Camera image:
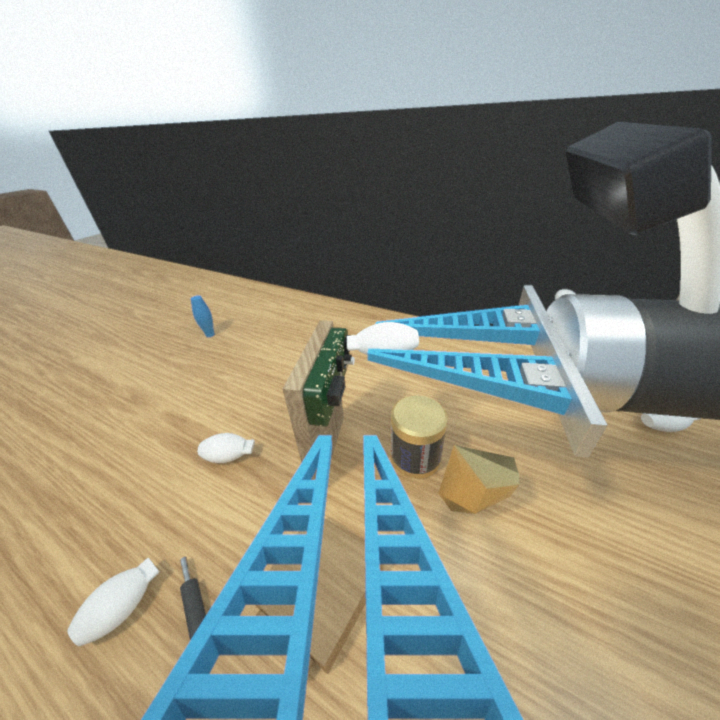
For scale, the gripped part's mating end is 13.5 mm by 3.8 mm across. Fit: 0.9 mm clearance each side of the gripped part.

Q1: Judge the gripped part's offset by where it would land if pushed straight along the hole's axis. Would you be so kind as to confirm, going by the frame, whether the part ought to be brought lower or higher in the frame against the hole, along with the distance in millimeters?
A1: Lower, 31 mm

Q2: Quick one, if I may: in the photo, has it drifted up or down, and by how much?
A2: Up, 31 mm

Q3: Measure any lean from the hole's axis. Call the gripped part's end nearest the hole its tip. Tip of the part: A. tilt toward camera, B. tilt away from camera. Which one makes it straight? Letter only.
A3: B

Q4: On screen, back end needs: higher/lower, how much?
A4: Lower, 9°
